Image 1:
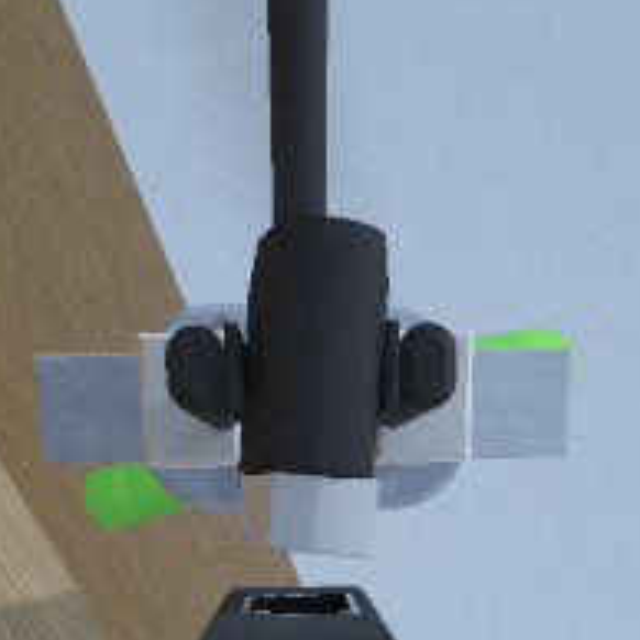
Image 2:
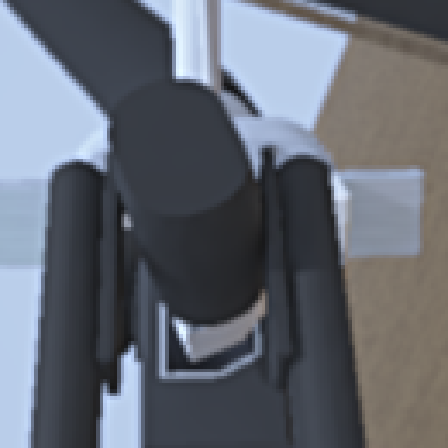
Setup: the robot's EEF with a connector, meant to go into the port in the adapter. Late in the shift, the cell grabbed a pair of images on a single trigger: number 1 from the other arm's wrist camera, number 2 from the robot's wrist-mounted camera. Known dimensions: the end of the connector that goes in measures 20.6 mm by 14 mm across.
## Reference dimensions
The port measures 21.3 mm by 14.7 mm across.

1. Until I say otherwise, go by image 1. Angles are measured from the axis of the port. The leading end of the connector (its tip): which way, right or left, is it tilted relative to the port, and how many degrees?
Left, 5°
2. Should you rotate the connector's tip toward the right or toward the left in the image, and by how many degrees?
Toward the right, 5°
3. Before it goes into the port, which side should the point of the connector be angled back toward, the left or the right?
It should be angled back toward the right.
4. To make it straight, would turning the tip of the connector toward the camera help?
No
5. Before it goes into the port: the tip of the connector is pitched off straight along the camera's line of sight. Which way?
Toward the lens
